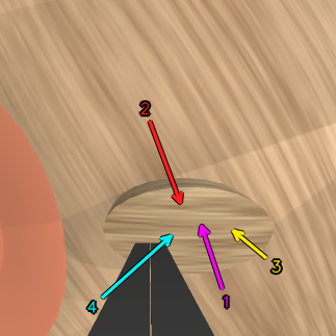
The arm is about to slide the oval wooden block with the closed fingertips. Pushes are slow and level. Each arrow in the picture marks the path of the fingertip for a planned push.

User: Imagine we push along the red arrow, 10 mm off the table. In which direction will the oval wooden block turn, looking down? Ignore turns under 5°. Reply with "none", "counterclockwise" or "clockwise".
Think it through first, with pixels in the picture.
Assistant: The push goes from (150, 121) to (180, 202).
In the picture, it goes mostly down.
The center of mass is at (187, 223).
The push's line passes through the center of mass.
Pushing down, through the center of mass, slides it with almost no turn.
Answer: none
